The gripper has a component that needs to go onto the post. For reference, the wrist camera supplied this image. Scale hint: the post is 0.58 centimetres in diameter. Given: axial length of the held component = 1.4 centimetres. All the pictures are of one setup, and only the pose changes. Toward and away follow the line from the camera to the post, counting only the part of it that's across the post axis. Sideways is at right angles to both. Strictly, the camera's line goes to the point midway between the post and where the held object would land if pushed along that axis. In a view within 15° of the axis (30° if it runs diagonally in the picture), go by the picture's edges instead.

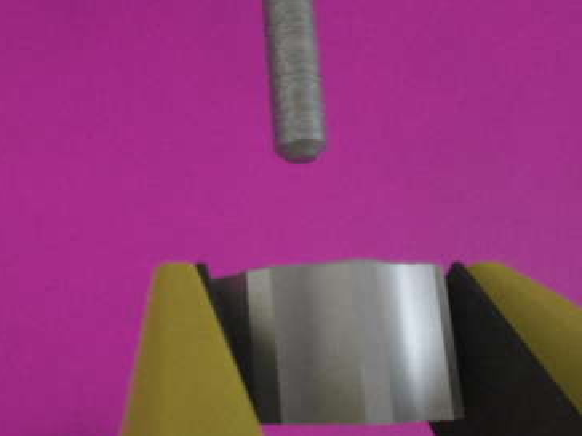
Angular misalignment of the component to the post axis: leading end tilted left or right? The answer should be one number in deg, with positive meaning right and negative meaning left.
0
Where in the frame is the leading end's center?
(312, 281)
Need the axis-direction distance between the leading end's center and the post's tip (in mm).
14

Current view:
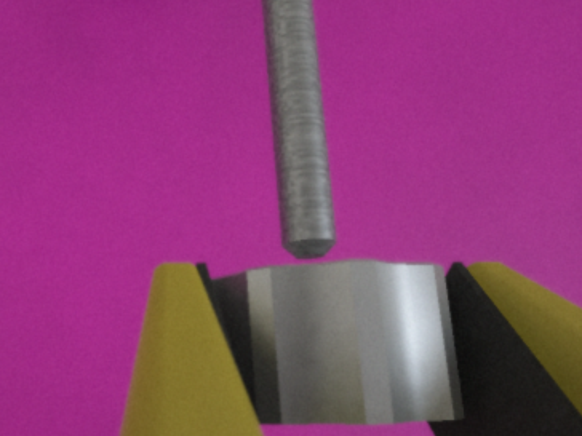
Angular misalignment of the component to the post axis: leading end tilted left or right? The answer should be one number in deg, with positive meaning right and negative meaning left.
0
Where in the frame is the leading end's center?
(312, 281)
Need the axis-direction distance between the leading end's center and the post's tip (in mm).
3

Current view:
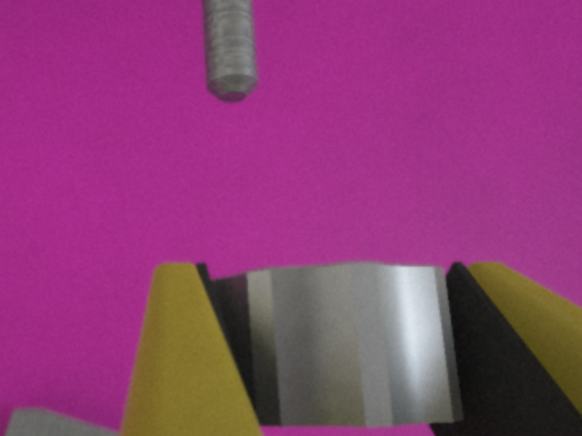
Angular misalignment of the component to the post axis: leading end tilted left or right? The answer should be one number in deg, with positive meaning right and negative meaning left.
0
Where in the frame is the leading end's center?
(312, 281)
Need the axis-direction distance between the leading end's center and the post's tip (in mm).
21

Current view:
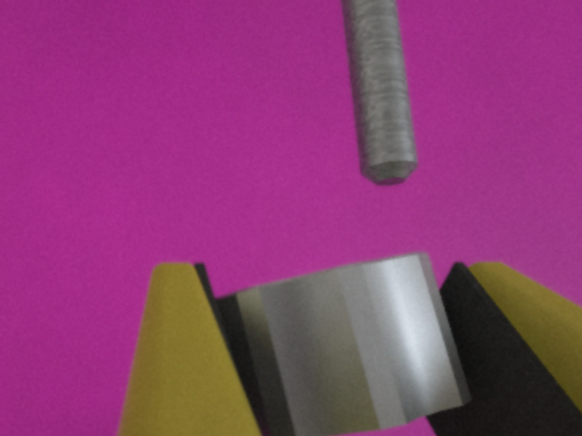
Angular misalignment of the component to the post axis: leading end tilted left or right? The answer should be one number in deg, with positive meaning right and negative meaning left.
-9
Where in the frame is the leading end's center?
(300, 282)
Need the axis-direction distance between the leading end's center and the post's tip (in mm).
10

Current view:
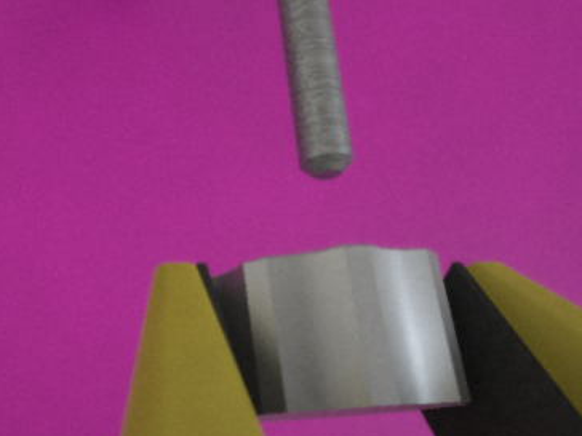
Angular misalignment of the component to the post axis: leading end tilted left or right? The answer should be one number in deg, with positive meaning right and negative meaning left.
-2
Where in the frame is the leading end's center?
(309, 281)
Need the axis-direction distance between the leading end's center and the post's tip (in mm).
12

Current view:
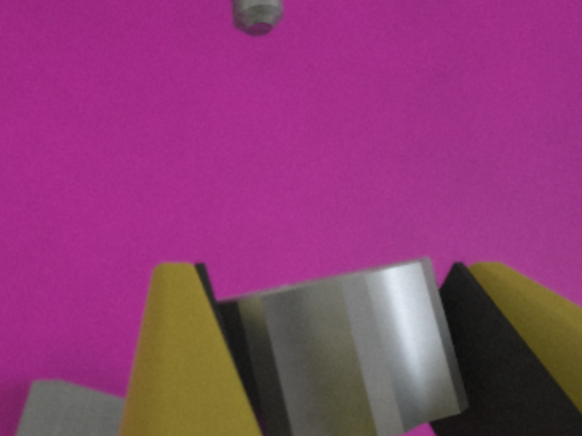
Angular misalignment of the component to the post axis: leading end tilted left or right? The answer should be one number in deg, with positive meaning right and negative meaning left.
-7
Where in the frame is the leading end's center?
(300, 282)
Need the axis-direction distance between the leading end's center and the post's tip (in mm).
30

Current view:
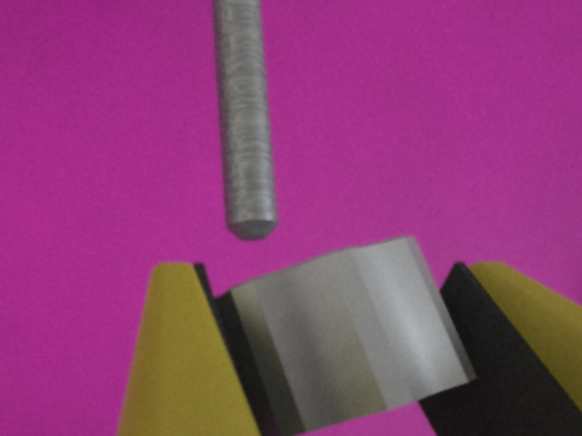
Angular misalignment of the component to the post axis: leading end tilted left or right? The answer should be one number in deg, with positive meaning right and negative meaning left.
-15
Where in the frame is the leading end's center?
(294, 282)
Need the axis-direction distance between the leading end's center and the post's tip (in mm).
5

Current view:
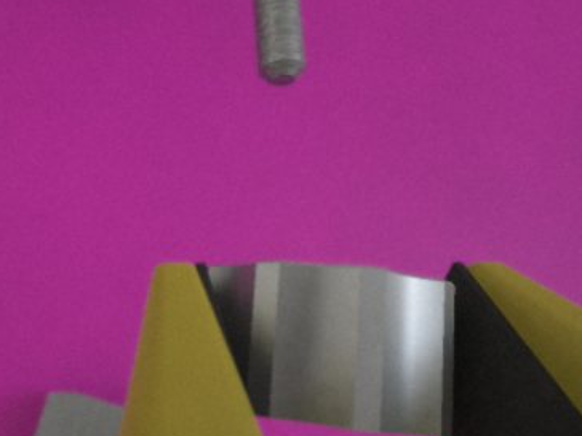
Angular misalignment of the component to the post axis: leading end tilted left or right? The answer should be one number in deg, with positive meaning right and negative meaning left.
8
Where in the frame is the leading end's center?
(321, 281)
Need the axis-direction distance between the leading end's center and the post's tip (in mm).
26
